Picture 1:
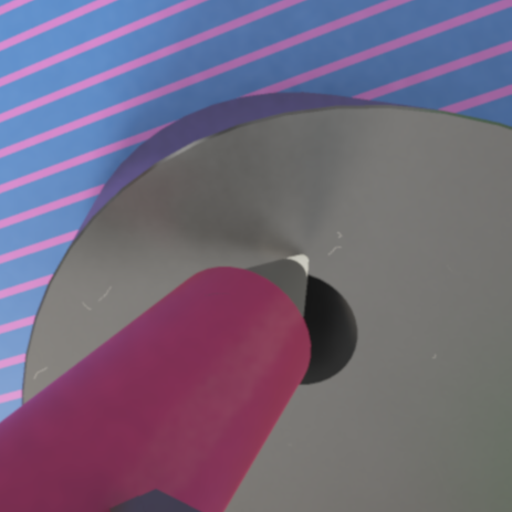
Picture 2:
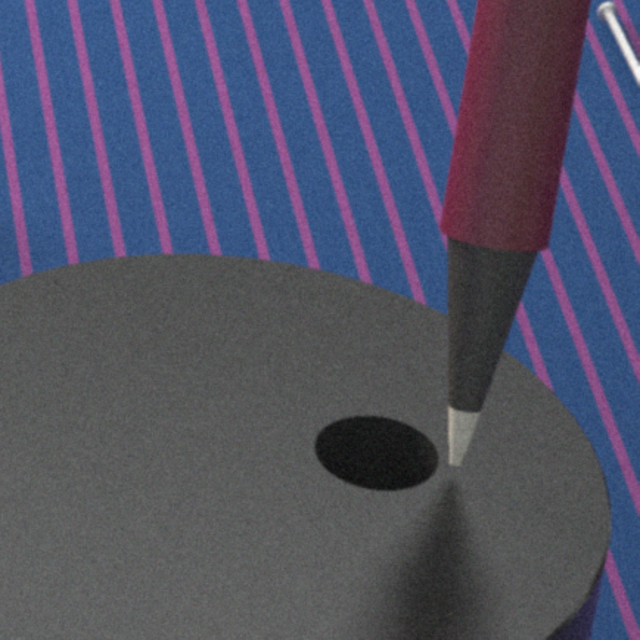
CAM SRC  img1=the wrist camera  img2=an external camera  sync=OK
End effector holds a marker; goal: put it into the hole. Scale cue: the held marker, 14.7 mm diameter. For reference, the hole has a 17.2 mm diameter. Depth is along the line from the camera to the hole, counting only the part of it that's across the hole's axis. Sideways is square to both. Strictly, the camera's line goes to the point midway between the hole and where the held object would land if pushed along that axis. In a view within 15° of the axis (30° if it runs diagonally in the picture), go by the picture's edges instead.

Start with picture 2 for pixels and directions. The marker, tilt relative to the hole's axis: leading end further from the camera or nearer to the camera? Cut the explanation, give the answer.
Nearer
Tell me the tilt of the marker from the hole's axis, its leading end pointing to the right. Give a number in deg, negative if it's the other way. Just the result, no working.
0
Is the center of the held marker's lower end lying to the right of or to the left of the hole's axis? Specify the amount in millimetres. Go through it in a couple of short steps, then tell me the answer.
Leading end at (455, 464), hole at (376, 452)
Gap along the axis ≈ 1.9 mm
Pushed straight in, it lands at (453, 475)
Its miss has a component of 79.4 px to the right
Scale that way ≈ 7.35 px/mm
Offset = 79.4 / 7.35 = 10.8 mm
=> Right, 10.8 mm
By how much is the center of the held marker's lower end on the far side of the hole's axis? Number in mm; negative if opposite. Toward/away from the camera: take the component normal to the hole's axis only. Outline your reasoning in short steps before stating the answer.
Picture 2: leading end at (455, 464), hole at (376, 452)
Picture 1: leading end at (302, 259), hole at (292, 328)
Let g be the gap along the axis, d the offset away from picture 2's camera, and s the offset to the right in picture 2
s ≈ 10.8 mm
In picture 2 it looks 0.2 mm out along the axis: 0.81 g + 0.59 d - 0.01 s = 0.2
In picture 1 it looks 5.4 mm across the axis (right is positive): -0.95 d + 0.31 s = 5.4
Solving: g = 2.0 mm, d = -2.2 mm
=> -2.2
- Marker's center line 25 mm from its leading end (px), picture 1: (254, 313)
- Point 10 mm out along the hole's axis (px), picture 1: (305, 354)
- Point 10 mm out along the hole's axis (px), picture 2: (385, 394)
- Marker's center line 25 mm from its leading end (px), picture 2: (485, 288)
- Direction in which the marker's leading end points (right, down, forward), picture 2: [-0.13, 0.97, 0.21]
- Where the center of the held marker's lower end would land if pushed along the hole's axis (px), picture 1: (300, 256)
